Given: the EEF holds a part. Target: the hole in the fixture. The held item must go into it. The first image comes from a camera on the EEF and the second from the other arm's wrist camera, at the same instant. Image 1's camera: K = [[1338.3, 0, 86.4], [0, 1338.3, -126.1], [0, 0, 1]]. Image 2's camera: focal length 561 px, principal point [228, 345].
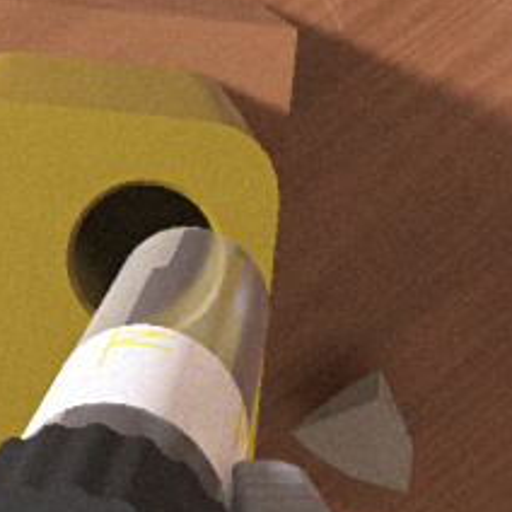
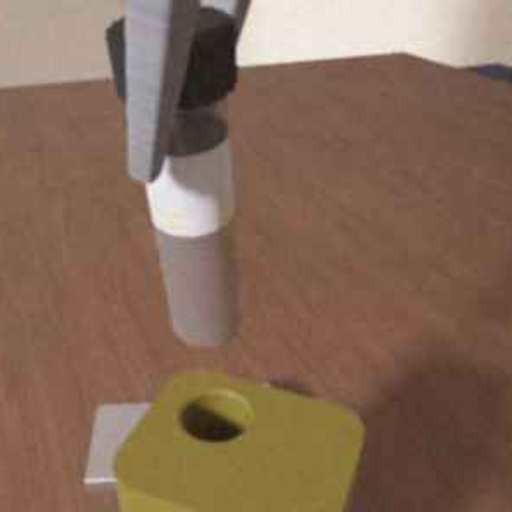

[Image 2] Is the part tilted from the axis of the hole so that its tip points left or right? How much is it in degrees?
right, 3.5°
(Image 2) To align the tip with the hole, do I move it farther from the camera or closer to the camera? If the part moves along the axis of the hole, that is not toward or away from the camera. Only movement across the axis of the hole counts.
closer
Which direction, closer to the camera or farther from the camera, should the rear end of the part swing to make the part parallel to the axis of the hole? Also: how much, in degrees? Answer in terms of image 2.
farther, 10.4°
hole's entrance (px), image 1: [146, 258]
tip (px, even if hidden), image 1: [192, 301]
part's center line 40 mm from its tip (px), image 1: [134, 460]
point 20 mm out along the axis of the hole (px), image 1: [153, 309]
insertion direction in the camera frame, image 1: [0.00, 0.01, 1.00]
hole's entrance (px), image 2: [216, 414]
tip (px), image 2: [207, 324]
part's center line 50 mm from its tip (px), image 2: [183, 131]
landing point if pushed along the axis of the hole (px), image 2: [210, 403]
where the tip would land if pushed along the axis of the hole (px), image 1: [176, 236]
